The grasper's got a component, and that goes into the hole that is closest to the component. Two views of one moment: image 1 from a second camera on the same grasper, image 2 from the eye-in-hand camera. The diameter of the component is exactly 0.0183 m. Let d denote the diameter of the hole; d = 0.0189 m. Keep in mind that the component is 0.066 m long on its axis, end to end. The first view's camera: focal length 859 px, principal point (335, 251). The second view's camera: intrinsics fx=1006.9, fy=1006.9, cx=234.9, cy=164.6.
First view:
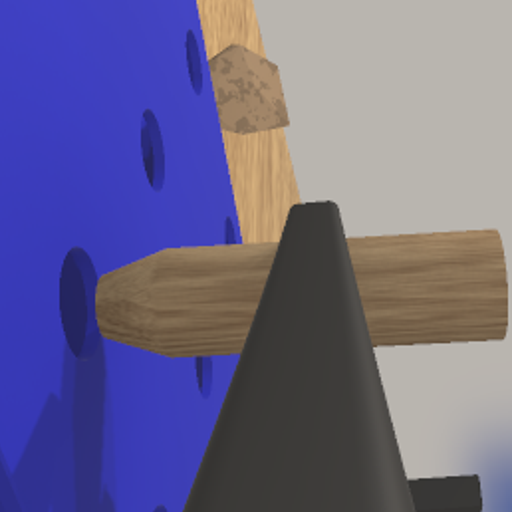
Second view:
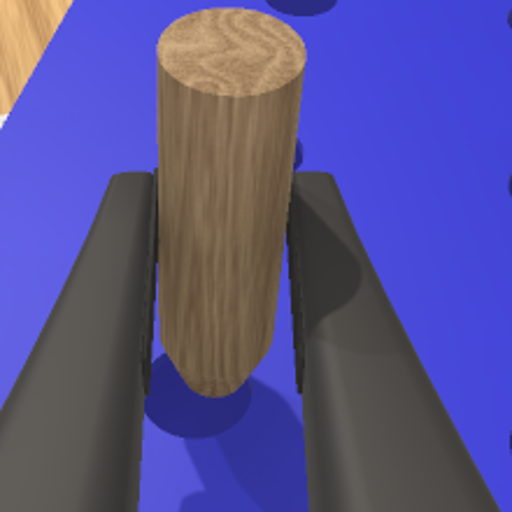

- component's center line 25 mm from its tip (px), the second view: (219, 270)
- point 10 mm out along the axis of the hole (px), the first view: (141, 298)
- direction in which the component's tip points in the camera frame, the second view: [-0.05, 0.74, 0.68]
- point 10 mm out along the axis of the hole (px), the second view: (194, 353)
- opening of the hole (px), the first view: (81, 303)
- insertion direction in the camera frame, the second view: [-0.01, 0.74, 0.68]
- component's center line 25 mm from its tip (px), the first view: (253, 298)
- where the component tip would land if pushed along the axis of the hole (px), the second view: (214, 380)
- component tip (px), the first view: (105, 306)
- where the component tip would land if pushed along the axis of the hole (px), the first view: (89, 307)
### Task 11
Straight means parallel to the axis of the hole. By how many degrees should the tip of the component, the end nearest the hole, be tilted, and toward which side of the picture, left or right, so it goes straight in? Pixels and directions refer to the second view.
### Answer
2° to the right
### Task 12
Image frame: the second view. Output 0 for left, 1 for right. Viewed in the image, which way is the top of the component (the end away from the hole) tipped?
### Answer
1
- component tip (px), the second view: (214, 370)
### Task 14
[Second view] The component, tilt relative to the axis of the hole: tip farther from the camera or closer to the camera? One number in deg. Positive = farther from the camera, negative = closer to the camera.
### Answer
0
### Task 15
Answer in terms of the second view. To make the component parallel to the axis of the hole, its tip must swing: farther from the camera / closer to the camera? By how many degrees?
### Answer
0 degrees
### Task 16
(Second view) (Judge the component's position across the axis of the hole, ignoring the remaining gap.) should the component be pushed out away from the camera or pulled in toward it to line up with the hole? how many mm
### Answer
pulled in toward the camera, 1.8 mm
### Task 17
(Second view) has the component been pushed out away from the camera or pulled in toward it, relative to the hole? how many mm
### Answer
pushed out away from the camera, 1.8 mm
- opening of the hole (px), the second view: (196, 389)
